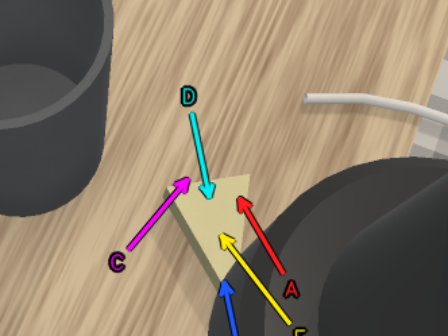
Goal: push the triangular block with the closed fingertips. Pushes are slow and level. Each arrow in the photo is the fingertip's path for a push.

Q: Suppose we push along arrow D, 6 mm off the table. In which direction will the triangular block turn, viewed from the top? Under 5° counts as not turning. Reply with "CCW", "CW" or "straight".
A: straight
